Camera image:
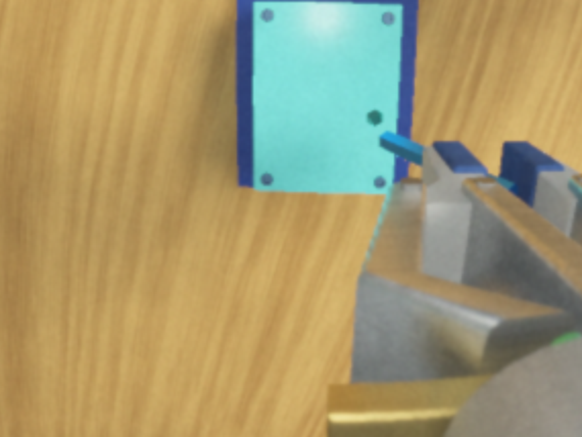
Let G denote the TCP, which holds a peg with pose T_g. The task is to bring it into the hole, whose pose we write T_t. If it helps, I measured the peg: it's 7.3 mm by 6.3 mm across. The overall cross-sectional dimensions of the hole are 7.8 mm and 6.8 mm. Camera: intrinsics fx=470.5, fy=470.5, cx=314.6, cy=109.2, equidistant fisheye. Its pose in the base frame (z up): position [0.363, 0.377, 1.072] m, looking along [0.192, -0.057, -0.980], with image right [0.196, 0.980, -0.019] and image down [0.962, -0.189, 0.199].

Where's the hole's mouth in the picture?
(374, 117)

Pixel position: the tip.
(385, 140)

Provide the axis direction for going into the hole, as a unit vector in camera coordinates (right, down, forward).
[0.02, -0.20, 0.98]

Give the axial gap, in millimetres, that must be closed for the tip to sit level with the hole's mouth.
Unclear from nearly end-on: probably 16 to 36 mm. A side view would help.

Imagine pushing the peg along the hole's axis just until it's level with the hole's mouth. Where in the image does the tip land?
(375, 119)

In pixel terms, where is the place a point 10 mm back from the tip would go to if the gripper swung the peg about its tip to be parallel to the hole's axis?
(389, 148)

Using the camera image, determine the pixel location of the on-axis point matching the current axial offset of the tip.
(384, 138)

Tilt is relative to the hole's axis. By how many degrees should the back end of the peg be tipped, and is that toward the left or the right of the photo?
26.6°, toward the left.

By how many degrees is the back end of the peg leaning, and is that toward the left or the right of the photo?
26.6°, toward the right.

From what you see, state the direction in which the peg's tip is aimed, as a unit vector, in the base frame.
[-0.10, -0.44, -0.89]

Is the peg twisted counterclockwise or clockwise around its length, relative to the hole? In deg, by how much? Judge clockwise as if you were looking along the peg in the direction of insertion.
Can't tell exactly from this view: probably between 14.0° clockwise and 14.0° counterclockwise. A closer look or another angle would help.

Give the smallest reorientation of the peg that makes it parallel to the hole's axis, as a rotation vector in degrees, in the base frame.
[26, -6, 0]
